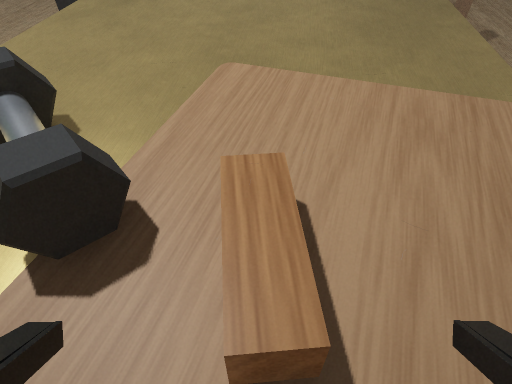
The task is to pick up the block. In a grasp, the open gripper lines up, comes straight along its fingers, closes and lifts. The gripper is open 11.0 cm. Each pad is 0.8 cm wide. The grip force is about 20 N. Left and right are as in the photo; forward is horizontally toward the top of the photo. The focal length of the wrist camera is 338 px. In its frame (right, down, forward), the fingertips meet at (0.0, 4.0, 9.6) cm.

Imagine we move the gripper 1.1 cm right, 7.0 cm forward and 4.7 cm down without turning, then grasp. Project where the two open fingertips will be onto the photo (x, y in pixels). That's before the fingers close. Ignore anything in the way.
(174, 238) and (383, 237)

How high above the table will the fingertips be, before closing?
1.7 cm

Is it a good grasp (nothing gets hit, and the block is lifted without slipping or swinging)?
Yes.

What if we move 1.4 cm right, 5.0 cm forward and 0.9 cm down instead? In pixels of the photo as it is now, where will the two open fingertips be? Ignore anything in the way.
(156, 220) and (427, 219)

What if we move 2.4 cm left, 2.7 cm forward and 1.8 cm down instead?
(48, 283) and (339, 282)

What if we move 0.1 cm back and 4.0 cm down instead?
(106, 382) and (407, 381)

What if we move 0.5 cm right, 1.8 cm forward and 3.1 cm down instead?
(128, 321) and (414, 320)

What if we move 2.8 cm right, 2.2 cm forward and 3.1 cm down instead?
(188, 310) and (468, 310)
